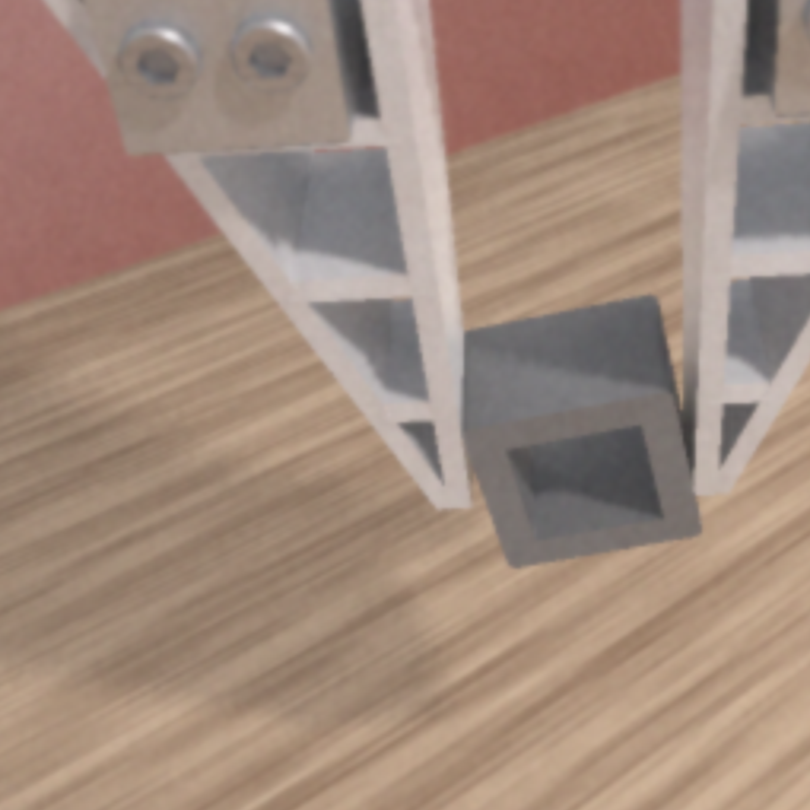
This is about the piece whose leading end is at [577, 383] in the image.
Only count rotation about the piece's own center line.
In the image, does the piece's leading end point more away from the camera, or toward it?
away

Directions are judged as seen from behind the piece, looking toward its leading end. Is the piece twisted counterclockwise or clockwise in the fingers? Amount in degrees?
counterclockwise, 9.2°

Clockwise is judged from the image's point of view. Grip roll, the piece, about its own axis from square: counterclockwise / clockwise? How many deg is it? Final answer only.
counterclockwise, 9.2°
